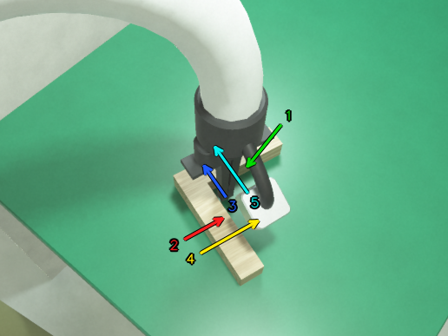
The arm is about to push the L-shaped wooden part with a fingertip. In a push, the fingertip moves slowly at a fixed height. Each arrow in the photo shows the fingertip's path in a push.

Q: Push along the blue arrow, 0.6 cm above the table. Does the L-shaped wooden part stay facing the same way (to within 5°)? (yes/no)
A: yes

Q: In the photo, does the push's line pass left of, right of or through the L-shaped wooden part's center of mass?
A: Through it

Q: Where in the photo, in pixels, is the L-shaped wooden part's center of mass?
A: (226, 195)

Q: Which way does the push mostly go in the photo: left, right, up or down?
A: up

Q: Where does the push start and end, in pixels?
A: From (225, 196) to (204, 166)
